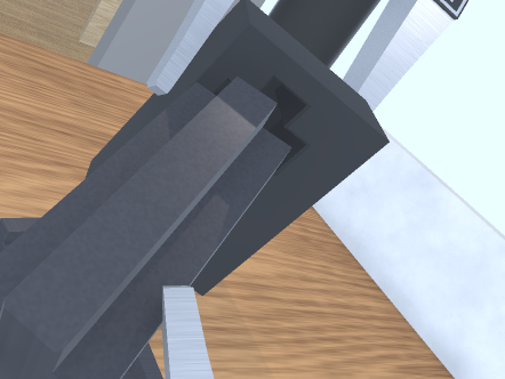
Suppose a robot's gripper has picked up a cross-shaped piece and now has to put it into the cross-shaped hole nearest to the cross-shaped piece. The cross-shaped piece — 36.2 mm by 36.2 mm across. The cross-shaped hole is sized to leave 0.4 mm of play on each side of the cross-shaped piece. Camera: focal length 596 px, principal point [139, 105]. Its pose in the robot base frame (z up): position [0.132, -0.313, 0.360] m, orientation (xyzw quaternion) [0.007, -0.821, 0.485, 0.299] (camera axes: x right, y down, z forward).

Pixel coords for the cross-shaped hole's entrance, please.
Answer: [252, 129]
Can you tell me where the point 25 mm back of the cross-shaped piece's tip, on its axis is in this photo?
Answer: [197, 168]
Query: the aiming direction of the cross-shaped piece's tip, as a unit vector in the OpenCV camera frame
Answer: [0.55, -0.45, 0.70]
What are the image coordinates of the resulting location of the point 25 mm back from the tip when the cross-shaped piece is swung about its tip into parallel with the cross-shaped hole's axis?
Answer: [238, 168]
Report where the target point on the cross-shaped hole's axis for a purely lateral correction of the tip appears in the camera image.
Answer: [254, 147]
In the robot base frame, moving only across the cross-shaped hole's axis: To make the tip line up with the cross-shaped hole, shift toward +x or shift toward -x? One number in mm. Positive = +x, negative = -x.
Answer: -8.7
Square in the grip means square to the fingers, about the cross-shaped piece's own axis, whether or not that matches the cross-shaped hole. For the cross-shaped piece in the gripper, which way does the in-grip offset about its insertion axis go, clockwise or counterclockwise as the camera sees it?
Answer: clockwise
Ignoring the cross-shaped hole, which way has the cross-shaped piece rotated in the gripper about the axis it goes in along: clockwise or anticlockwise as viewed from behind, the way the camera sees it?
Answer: clockwise
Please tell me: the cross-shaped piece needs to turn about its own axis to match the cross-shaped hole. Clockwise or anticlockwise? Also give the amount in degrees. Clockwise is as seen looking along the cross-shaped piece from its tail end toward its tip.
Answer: 17 degrees clockwise
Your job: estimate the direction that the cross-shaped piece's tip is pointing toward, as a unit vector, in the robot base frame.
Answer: [-0.66, -0.65, 0.39]
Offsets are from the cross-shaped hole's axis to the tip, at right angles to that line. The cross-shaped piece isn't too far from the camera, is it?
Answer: No, it isn't.
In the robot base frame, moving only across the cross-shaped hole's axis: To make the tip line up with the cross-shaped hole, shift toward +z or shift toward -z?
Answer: -z
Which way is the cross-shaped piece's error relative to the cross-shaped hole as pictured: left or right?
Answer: Left
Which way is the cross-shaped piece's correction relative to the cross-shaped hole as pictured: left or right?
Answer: Right
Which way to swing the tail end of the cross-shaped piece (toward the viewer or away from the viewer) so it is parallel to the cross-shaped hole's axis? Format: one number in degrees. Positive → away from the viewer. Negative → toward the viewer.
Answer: -1
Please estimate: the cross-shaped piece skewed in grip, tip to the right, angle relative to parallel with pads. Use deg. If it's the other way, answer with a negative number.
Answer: 35
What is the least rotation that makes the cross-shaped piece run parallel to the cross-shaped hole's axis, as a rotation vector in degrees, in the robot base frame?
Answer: [18, -6, 21]
